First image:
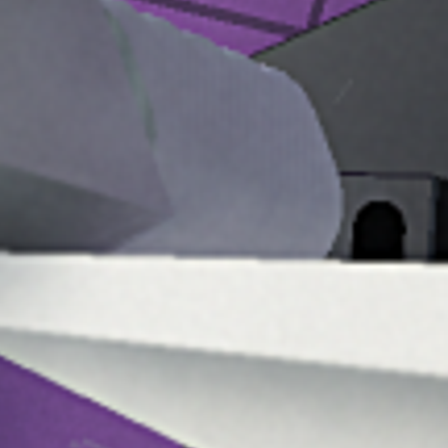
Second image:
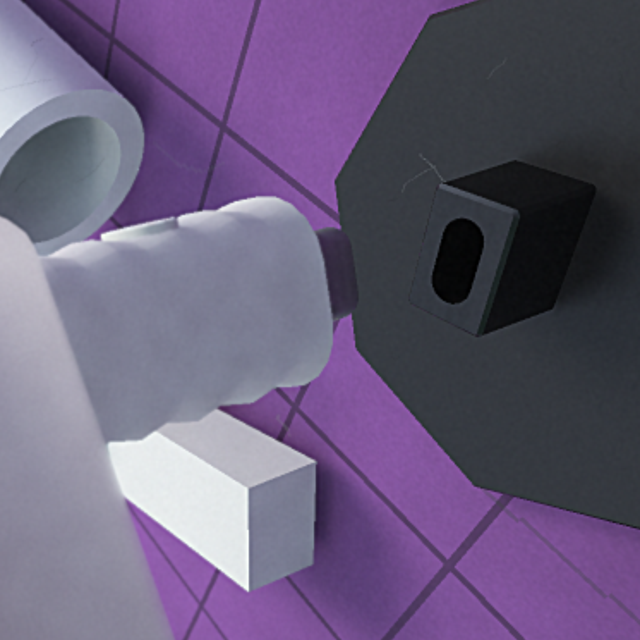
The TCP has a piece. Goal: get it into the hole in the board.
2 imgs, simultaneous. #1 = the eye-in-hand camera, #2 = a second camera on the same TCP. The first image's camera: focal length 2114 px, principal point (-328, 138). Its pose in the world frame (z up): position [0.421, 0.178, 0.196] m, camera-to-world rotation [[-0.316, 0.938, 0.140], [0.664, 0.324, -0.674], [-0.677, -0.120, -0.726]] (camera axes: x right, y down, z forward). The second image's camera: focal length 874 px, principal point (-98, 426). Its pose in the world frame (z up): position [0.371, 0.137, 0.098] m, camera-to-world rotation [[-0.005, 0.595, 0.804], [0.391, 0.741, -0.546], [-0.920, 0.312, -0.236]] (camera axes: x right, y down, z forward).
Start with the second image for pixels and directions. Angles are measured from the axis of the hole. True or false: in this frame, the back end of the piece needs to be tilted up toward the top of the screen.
False
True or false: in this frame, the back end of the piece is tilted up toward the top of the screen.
True
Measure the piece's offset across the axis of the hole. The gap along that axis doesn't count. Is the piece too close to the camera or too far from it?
Too close
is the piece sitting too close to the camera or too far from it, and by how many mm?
too close to the camera, 1.1 mm
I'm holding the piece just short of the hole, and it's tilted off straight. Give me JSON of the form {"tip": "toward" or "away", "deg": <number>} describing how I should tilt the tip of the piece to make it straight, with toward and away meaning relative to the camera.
{"tip": "toward", "deg": 3}
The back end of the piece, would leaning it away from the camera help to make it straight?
Yes
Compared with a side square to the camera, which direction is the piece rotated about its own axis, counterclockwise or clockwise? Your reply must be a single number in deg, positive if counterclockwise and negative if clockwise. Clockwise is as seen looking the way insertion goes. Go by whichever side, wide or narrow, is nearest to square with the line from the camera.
-9
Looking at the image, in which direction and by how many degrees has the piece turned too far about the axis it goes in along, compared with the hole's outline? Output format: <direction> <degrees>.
counterclockwise 26
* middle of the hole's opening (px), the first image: (377, 255)
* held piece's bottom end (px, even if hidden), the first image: (286, 203)
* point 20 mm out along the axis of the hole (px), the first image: (272, 236)
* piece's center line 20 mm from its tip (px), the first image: (173, 164)
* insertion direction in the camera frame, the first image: [0.68, 0.12, 0.73]
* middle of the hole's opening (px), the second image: (456, 261)
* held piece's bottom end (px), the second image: (338, 271)
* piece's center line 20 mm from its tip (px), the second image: (179, 319)
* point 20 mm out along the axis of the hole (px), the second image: (308, 313)
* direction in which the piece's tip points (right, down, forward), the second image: [0.92, -0.28, 0.29]
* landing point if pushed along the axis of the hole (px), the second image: (455, 232)
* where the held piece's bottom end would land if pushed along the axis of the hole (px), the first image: (368, 220)
